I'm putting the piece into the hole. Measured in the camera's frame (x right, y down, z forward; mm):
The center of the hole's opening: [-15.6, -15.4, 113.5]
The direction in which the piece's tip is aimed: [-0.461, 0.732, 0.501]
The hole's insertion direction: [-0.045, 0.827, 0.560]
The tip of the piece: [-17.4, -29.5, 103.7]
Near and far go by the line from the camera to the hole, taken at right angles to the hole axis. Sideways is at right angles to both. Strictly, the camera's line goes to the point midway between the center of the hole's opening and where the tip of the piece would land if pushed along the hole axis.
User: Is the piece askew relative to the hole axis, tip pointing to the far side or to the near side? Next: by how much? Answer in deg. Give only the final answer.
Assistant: 4 degrees to the far side
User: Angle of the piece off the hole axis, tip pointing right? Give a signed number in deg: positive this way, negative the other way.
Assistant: -25
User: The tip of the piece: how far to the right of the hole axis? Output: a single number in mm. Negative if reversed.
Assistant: -2.6
